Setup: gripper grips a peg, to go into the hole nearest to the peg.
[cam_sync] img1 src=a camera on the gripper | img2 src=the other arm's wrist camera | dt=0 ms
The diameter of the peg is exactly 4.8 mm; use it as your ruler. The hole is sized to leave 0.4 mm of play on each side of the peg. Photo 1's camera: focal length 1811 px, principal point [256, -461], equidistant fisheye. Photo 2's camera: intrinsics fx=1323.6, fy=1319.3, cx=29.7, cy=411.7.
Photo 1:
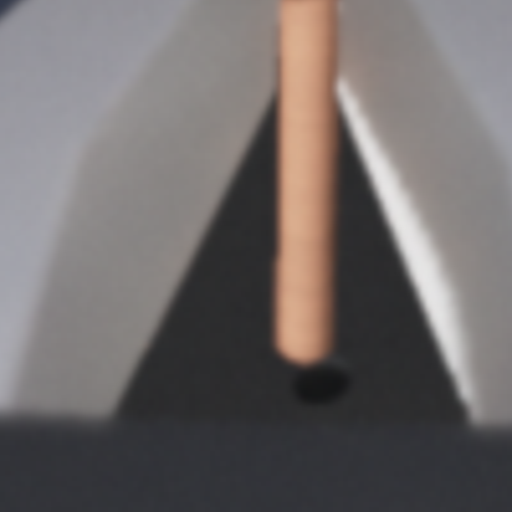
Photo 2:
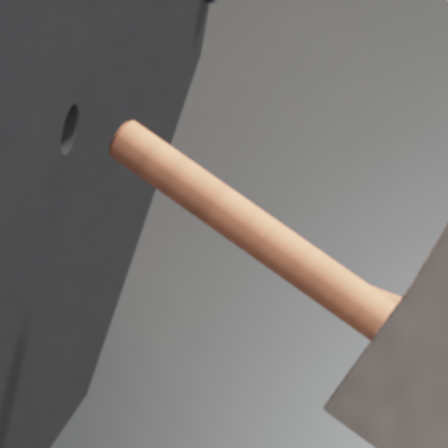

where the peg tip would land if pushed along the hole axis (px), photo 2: [70, 125]
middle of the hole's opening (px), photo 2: [70, 129]
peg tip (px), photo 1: [305, 348]
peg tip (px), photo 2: [119, 136]
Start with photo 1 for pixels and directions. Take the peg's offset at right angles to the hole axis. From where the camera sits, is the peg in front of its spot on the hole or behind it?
in front
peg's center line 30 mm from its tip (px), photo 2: [337, 289]
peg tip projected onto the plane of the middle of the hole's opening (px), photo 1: [322, 385]
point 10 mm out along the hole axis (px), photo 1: [293, 316]
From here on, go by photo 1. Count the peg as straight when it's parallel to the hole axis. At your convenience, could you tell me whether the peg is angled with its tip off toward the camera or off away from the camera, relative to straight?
Toward
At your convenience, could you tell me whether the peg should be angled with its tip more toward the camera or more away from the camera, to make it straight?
Away
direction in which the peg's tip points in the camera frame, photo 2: [-0.78, -0.60, 0.19]
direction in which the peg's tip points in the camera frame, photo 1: [0.00, 0.98, 0.19]
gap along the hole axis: 6 mm
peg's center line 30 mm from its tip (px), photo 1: [310, 64]
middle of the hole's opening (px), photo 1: [322, 380]
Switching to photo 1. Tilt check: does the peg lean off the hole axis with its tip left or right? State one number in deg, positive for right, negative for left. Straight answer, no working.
-19.4
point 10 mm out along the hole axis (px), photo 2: [153, 148]
